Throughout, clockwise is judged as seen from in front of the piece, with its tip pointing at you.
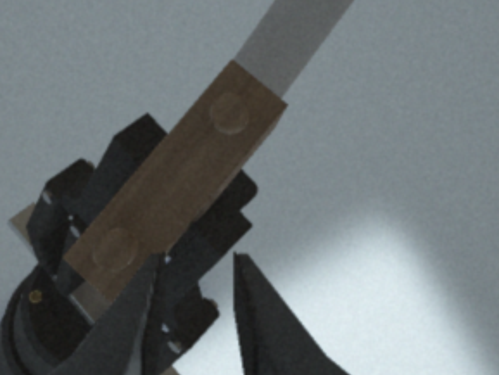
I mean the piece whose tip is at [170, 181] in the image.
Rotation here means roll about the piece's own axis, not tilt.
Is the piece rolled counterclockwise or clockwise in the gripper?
Counterclockwise
